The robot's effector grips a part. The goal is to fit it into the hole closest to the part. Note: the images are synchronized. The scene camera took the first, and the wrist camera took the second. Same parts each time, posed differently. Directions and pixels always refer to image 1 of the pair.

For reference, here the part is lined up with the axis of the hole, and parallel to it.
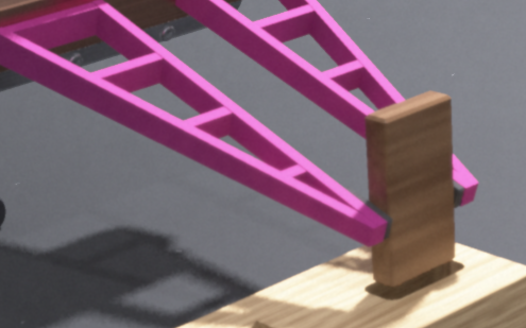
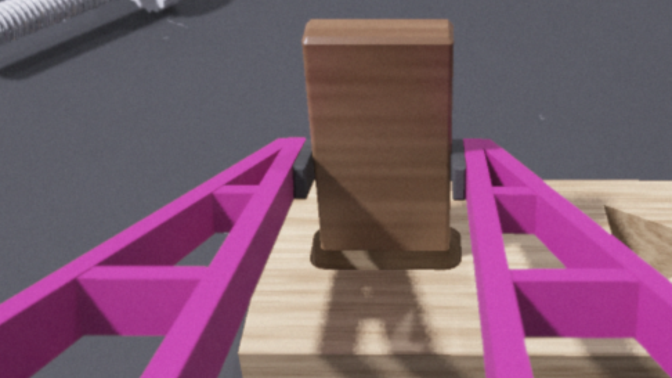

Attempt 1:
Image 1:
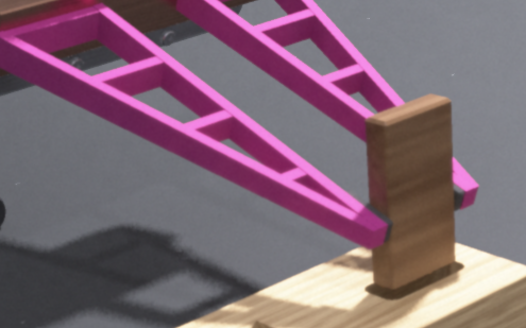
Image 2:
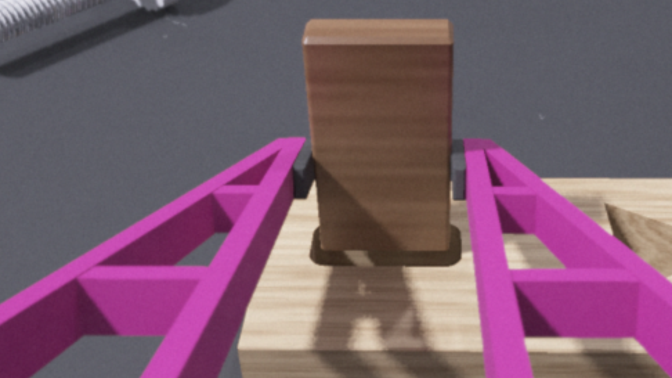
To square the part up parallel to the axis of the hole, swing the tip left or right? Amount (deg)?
0 degrees
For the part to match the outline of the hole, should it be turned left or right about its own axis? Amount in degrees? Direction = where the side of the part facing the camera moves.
0 degrees
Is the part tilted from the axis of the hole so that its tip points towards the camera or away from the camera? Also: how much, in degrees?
0 degrees
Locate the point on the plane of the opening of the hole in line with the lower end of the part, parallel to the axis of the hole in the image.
[415, 277]

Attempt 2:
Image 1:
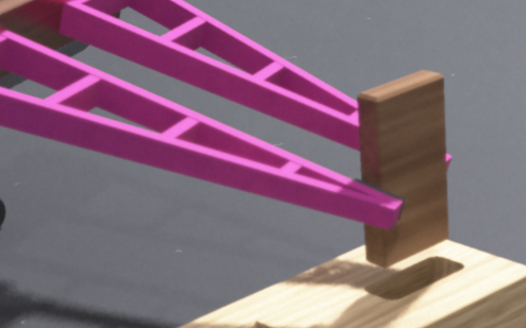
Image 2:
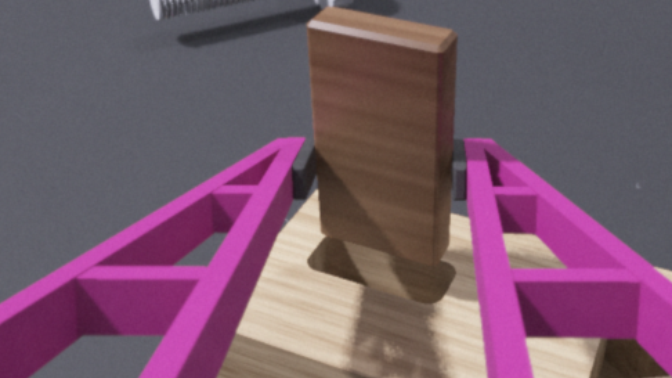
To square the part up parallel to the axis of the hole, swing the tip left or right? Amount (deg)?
0 degrees
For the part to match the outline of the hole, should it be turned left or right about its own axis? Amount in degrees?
0 degrees
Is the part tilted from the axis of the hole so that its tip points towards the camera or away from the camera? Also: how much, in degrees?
0 degrees
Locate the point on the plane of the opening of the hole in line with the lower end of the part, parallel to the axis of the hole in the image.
[408, 278]

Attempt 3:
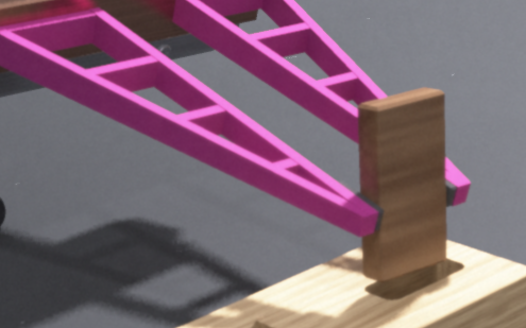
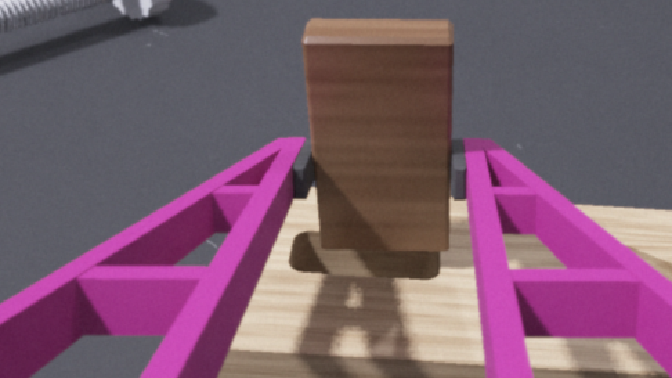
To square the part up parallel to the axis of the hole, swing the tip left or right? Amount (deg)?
right, 1 degree
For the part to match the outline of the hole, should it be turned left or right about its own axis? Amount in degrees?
right, 1 degree
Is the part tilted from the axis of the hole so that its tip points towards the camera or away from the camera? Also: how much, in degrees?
towards, 5 degrees
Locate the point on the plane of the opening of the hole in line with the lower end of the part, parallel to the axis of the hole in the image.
[406, 282]

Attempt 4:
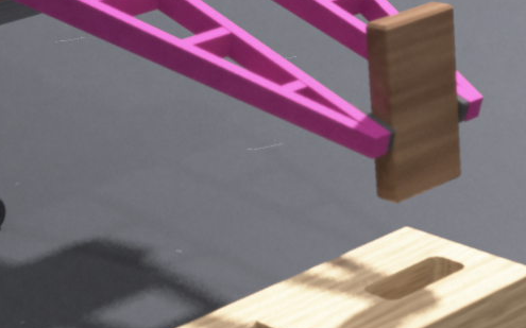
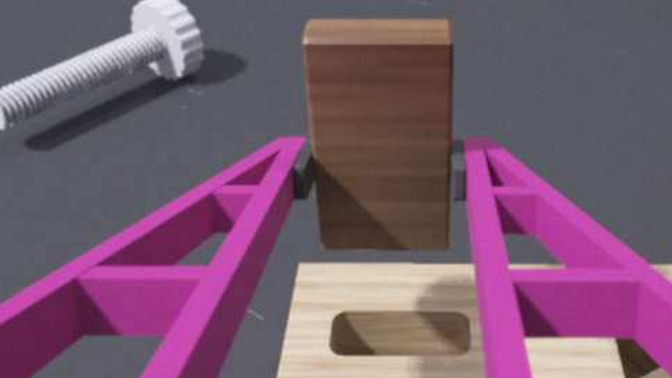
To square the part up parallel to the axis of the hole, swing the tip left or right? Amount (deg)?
left, 1 degree
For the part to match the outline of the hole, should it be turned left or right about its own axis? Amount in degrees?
0 degrees
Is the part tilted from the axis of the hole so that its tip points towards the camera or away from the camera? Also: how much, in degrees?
towards, 1 degree
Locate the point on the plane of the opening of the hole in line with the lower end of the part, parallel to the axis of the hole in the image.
[422, 275]

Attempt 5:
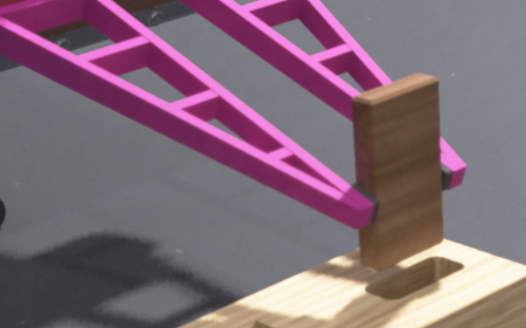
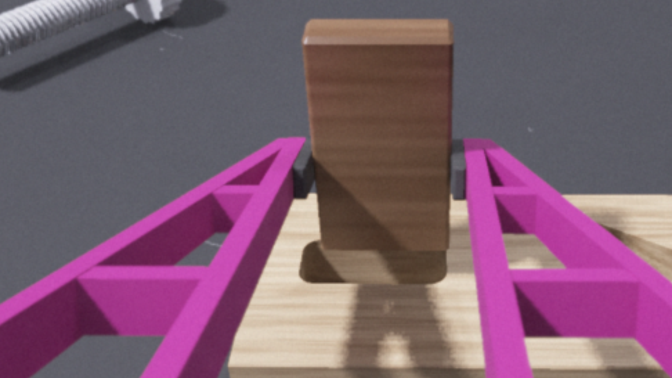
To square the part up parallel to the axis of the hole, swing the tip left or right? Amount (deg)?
0 degrees
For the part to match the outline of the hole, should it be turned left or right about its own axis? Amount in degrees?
0 degrees
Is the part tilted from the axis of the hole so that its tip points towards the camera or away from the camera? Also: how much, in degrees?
0 degrees
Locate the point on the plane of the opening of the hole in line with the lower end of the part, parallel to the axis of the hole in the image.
[403, 279]
